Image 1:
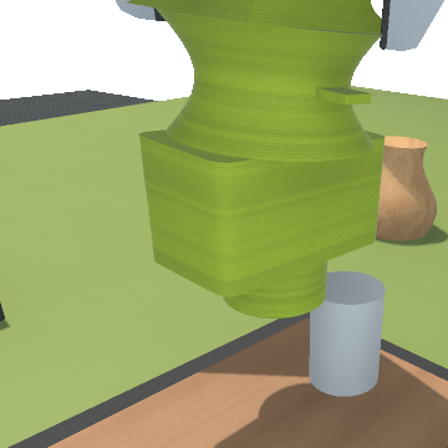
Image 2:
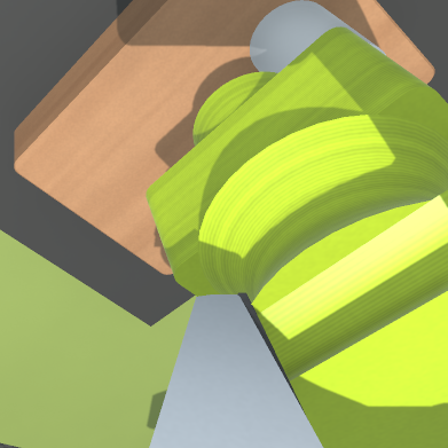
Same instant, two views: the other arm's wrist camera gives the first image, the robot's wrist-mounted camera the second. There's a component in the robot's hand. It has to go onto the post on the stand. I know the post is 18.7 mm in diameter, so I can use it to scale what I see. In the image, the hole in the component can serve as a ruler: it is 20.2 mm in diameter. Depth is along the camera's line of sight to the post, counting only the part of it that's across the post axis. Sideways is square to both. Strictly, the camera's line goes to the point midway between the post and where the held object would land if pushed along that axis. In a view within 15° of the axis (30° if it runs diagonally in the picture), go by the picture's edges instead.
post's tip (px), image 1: x=347, y=286
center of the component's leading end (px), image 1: x=275, y=294
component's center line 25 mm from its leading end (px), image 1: x=275, y=189
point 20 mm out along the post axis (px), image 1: x=351, y=210
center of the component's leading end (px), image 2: x=249, y=123
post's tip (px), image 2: x=340, y=87
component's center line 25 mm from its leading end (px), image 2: x=297, y=189
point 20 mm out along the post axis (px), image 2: x=390, y=134
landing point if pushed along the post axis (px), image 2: x=247, y=121
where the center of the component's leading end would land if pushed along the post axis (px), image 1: x=275, y=297
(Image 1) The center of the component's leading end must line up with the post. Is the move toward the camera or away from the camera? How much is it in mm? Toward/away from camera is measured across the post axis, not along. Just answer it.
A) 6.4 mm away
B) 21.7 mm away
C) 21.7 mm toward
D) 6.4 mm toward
A
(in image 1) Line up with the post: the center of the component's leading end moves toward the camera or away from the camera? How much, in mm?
away, 6.4 mm
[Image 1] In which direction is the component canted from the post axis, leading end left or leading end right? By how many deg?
left, 1°
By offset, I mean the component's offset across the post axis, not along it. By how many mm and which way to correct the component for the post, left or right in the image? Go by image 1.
17.3 mm right
